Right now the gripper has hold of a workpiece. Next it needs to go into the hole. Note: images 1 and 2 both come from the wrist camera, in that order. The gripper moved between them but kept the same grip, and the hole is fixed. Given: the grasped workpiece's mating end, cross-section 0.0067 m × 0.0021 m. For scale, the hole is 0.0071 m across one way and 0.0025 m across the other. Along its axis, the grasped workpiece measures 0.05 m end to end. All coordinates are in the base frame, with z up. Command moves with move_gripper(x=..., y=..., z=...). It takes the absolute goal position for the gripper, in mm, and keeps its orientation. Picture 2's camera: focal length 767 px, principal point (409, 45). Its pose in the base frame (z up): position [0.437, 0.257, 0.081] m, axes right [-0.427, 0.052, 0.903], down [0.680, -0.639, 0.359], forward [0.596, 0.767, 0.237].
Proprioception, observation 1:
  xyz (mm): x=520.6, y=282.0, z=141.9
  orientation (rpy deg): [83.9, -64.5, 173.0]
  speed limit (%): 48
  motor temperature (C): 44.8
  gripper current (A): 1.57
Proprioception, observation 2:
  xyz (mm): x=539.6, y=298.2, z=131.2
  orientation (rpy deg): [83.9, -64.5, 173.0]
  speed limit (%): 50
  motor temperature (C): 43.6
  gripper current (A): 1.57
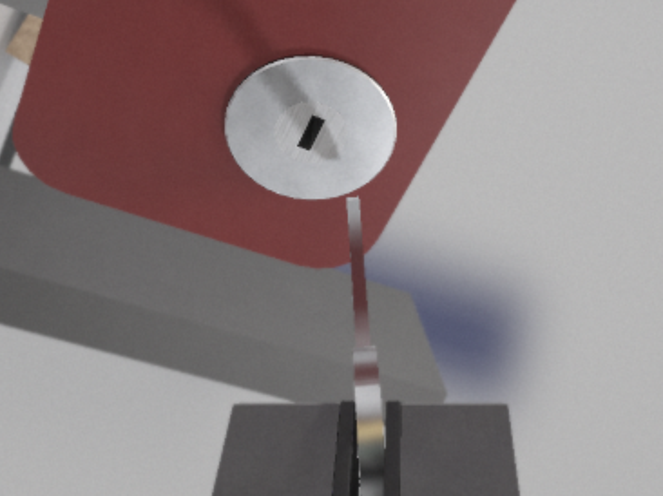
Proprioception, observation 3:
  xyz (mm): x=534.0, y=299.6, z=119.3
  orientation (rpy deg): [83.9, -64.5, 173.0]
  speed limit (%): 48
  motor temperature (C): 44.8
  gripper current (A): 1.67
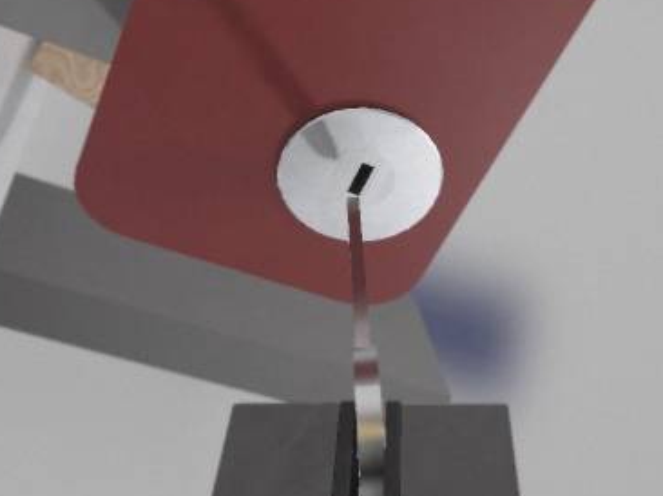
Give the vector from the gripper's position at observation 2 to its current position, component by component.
x=-5.6, y=1.4, z=-11.9
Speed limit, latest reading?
48%
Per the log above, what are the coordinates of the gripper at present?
x=534.0, y=299.6, z=119.3
